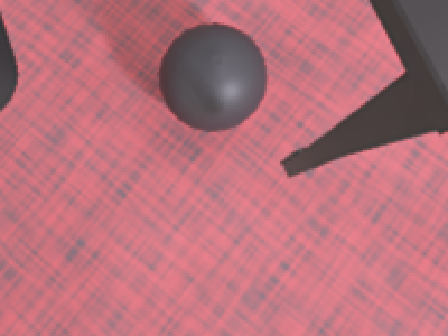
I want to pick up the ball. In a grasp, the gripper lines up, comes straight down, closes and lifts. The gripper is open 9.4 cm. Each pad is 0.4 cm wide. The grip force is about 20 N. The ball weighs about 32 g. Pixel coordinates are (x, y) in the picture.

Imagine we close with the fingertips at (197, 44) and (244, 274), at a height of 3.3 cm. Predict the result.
A finger hits the ball on the way in.
